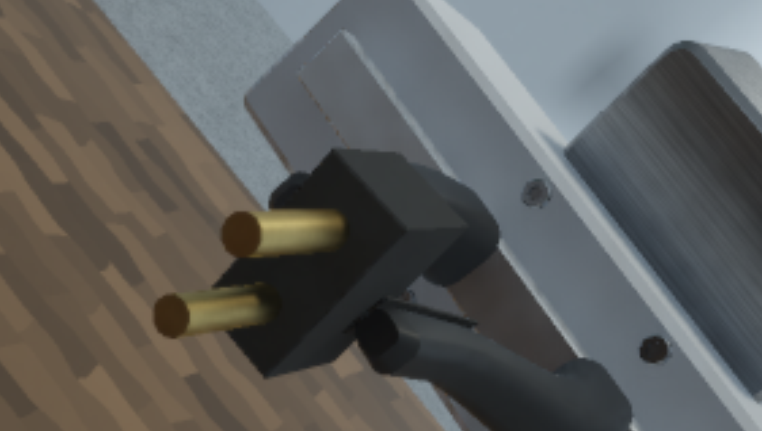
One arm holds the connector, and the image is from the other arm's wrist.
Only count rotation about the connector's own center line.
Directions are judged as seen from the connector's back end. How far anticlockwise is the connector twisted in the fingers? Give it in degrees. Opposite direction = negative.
-5
